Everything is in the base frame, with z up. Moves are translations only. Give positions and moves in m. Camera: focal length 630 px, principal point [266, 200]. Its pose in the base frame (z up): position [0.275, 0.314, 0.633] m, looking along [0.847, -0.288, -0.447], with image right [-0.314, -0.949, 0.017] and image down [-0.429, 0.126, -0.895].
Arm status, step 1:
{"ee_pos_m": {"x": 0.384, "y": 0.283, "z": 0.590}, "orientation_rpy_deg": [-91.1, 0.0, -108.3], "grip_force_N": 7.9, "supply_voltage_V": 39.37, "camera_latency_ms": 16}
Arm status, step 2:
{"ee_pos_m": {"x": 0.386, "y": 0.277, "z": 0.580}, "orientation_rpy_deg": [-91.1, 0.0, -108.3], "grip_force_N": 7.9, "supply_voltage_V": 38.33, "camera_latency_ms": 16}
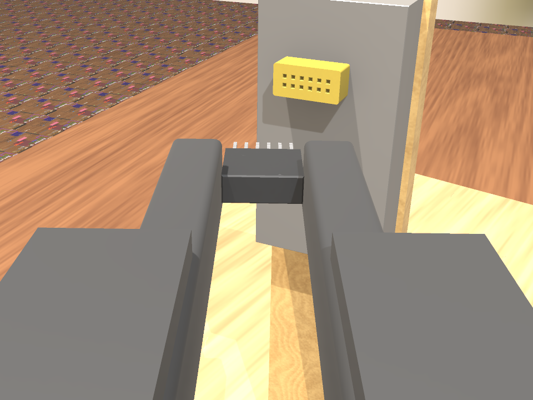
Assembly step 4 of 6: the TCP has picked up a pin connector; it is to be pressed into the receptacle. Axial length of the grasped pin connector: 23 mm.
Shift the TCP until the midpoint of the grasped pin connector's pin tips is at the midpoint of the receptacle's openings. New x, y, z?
{"x": 0.415, "y": 0.255, "z": 0.586}

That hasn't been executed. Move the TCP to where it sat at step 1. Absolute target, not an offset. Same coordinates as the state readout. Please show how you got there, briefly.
Now at {"x": 0.386, "y": 0.277, "z": 0.580}
Move by {"x": -0.002, "y": 0.006, "z": 0.010}
x: 0.386 - 0.002 = 0.384
y: 0.277 + 0.006 = 0.283
z: 0.580 + 0.010 = 0.590
Answer: {"x": 0.384, "y": 0.283, "z": 0.590}

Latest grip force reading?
7.9 N
